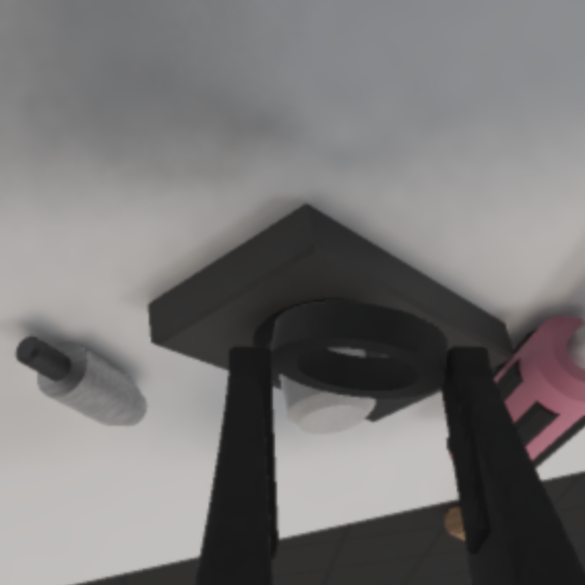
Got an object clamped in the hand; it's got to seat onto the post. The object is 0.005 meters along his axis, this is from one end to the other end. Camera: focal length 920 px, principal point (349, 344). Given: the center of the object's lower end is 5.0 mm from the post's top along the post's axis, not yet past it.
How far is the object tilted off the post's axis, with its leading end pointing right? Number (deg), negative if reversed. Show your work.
Leading end at (361, 335)
10 mm back along its center line: (352, 404)
If it were straight, that would be at (374, 400)
The difference has a component of 22.0 px left
At about 7.42 px/mm, that's 22.0 / 7.42 = 3.0 mm
Its tail end leans asin(3.0 / 10) = 17° that way, so its leading end points right
Answer: 17
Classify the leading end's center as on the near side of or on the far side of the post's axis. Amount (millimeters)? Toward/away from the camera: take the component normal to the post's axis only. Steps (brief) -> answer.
Leading end at (361, 335), post at (332, 420)
Gap along the axis ≈ 5.0 mm
Pushed straight on, it lands at (355, 305)
Its miss has a component of 107.3 px to the near side
Scale that way ≈ 2.7 px/mm
Offset = 107.3 / 2.7 = 39.7 mm
Answer: 39.7 mm to the near side
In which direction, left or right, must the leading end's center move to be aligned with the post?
left
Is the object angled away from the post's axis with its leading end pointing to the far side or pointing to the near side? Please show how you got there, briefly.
If it were straight, the object would be seen about 62° from end-on
It's seen about 69° from end-on
Its tail end leans 69 - 62 = 7° to the far side, so its leading end points to the near side
Answer: near side
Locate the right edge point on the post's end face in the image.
(366, 413)
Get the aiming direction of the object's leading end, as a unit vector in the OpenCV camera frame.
[0.12, -0.93, 0.35]
